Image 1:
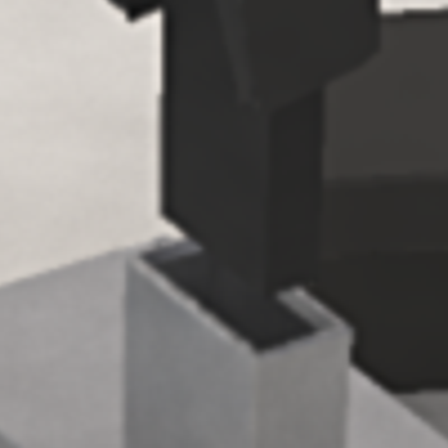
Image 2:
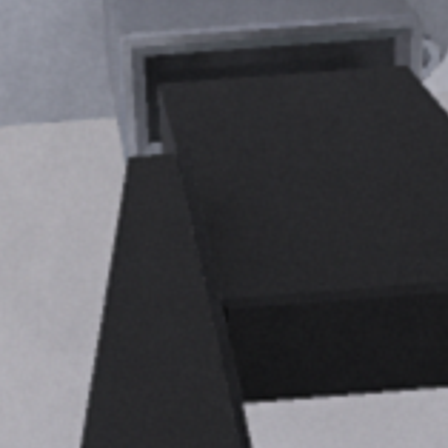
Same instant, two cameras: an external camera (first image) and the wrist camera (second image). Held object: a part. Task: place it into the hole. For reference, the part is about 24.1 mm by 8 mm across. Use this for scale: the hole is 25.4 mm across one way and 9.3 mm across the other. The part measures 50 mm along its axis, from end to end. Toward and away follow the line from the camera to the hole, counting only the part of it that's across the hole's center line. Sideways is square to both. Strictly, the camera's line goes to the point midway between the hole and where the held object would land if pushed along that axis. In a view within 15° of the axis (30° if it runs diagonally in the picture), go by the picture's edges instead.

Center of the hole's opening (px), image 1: [236, 290]
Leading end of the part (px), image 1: [237, 250]
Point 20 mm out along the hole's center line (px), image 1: [239, 149]
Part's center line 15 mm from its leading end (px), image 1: [240, 144]
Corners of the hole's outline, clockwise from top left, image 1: [149, 256], [212, 237], [325, 324], [261, 345]
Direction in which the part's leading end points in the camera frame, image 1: [0.00, 0.86, 0.51]
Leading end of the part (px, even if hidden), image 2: [282, 112]
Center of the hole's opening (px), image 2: [272, 94]
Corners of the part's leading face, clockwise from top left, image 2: [163, 87], [400, 69], [399, 137], [166, 155]
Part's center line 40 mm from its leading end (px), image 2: [370, 281]
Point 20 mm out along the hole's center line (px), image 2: [307, 163]
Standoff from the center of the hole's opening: 5.7 mm
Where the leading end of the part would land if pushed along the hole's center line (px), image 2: [273, 94]
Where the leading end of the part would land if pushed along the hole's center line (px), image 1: [236, 290]
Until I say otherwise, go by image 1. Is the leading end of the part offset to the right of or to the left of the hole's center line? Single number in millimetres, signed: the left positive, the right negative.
0.0
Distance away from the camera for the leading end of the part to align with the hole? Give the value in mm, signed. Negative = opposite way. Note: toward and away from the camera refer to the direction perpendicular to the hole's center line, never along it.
0.1
